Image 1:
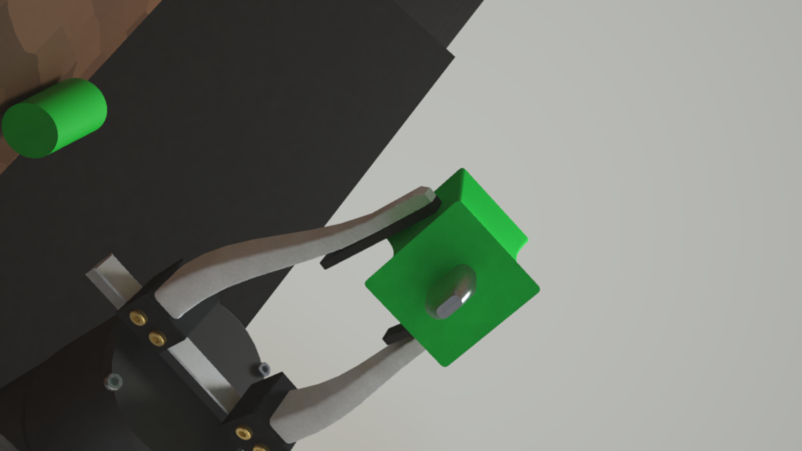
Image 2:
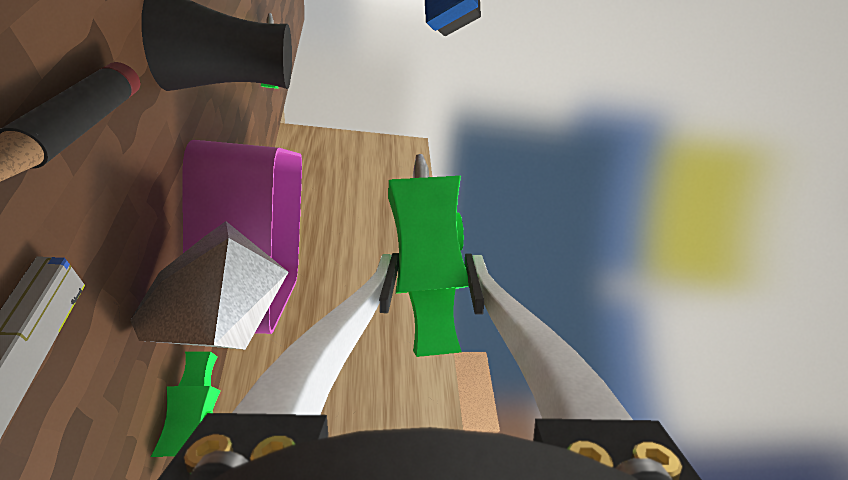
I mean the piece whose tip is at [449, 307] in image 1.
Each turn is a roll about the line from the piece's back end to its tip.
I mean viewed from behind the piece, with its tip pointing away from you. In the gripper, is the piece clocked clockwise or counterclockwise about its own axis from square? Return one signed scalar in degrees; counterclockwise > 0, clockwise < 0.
-6.5

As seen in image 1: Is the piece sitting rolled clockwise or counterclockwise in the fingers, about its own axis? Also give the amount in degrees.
Counterclockwise, 6.5 deg
